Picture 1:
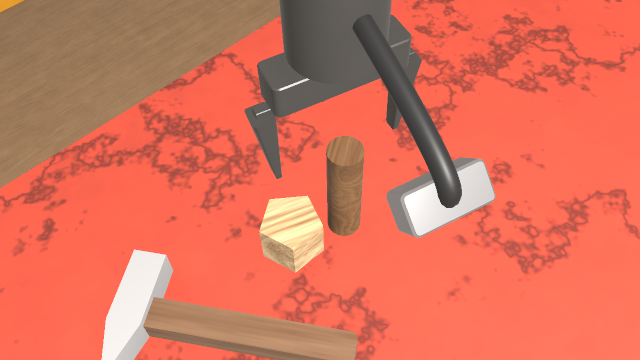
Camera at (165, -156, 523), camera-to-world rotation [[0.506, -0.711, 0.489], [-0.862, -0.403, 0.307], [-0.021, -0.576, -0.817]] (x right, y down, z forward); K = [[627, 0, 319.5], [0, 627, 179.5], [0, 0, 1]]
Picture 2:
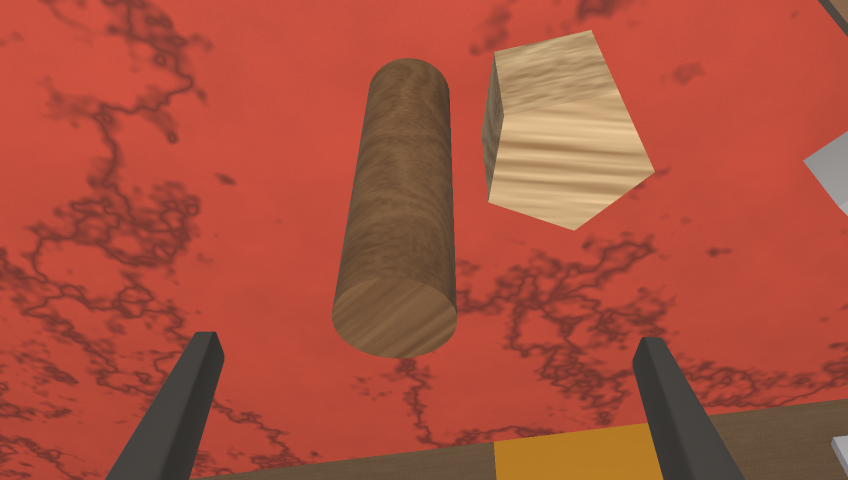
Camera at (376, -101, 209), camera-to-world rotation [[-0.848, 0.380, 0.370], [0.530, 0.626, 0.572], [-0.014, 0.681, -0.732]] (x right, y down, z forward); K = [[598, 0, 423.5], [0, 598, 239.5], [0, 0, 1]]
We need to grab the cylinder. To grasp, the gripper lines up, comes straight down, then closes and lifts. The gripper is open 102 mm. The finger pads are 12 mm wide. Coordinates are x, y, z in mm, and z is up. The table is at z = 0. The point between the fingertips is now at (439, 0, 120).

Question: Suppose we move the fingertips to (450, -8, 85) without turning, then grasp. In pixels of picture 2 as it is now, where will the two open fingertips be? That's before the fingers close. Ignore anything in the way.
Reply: (203, 242) and (559, 246)

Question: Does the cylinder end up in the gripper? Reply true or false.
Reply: true
